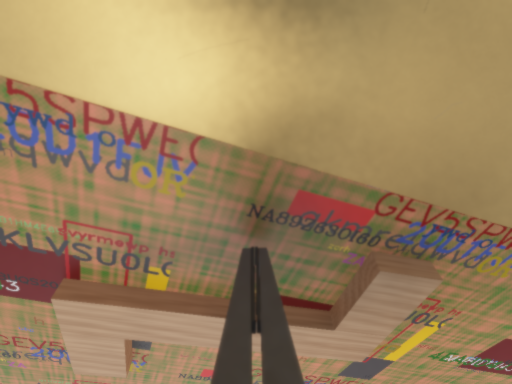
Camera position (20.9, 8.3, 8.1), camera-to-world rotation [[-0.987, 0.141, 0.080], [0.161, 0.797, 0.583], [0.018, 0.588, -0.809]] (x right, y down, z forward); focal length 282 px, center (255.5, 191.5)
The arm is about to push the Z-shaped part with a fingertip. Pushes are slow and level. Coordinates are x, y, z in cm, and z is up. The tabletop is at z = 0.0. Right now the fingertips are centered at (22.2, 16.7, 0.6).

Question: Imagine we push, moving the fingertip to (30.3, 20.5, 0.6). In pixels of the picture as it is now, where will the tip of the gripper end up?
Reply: (106, 325)

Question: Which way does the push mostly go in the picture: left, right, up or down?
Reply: left

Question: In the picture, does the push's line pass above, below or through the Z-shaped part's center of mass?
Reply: Above it

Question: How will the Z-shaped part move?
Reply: It slides, and turns counterclockwise by about 15° (seen from above).

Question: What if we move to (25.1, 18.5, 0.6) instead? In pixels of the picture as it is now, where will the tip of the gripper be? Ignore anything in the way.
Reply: (196, 288)

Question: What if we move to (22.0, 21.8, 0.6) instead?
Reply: (275, 321)

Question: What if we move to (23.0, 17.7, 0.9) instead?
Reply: (238, 278)
